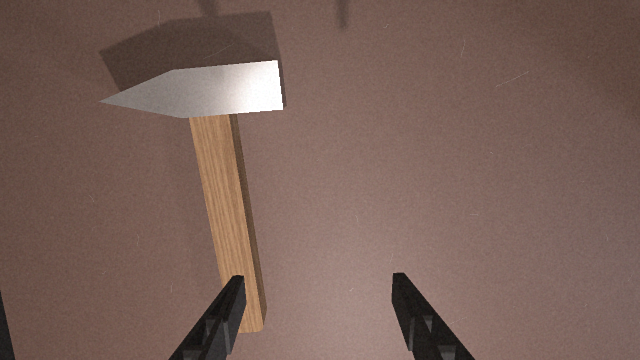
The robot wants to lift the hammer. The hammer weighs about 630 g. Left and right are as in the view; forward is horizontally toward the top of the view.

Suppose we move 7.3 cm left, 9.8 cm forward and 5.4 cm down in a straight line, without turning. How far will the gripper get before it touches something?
All the way
